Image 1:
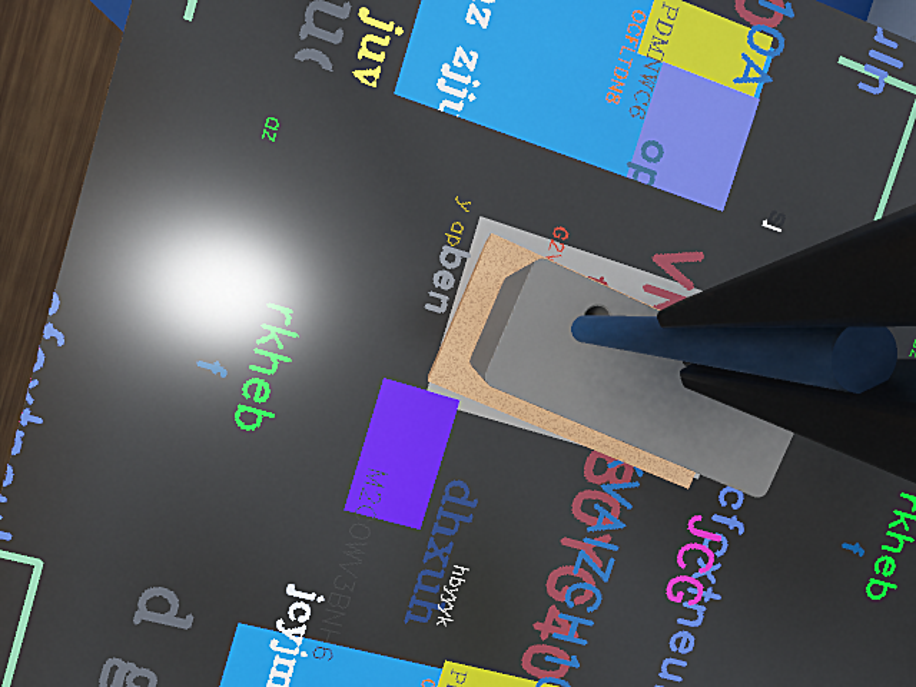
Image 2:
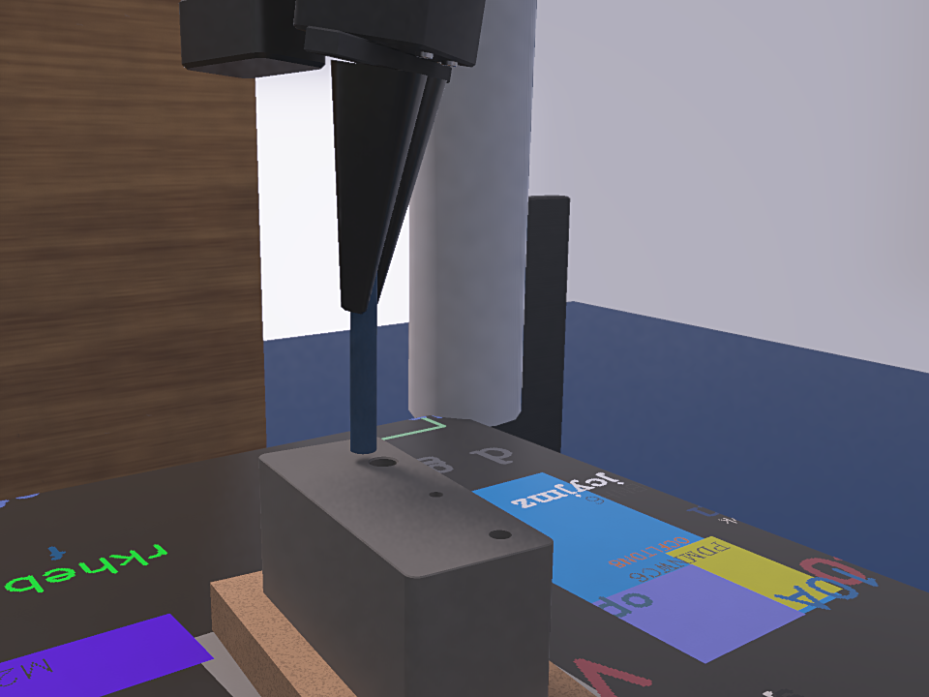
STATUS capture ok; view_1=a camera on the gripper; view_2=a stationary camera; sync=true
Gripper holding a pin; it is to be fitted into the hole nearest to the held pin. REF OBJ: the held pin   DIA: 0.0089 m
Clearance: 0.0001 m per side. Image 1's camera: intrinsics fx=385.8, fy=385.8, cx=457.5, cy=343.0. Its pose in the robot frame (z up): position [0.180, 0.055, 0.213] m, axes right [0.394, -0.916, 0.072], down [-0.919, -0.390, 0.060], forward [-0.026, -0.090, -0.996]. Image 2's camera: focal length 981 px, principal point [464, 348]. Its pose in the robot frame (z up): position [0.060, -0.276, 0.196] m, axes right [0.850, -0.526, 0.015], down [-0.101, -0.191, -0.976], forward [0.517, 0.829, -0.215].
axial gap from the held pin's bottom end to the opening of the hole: 4 mm
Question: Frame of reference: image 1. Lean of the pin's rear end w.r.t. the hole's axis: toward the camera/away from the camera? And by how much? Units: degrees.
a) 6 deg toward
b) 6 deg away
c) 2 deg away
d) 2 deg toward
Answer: c
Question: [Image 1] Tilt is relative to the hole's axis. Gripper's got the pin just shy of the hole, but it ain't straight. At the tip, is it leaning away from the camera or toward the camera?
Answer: Toward
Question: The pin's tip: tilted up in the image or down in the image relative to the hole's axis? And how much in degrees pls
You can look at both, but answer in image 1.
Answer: up, 1 deg
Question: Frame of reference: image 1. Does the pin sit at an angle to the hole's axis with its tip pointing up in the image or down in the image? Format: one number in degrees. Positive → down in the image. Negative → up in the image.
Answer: -1
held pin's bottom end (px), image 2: [363, 449]
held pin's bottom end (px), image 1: [584, 328]
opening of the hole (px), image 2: [383, 461]
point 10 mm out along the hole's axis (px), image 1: [611, 319]
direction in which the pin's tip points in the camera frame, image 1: [-0.10, -0.08, 0.99]
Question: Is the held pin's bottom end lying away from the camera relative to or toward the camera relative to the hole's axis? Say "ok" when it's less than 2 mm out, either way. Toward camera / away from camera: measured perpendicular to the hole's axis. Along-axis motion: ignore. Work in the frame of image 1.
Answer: toward
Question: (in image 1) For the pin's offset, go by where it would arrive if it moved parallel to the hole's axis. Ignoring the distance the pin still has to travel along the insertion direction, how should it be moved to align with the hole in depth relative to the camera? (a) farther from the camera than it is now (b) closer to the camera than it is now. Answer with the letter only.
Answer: a
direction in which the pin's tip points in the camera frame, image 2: [-0.03, 0.97, 0.25]
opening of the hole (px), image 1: [597, 319]
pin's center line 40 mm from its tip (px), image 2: [363, 333]
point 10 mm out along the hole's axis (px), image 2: [383, 433]
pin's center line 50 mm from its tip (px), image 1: [693, 340]
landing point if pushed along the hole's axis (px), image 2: [363, 460]
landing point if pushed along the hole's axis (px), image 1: [579, 328]
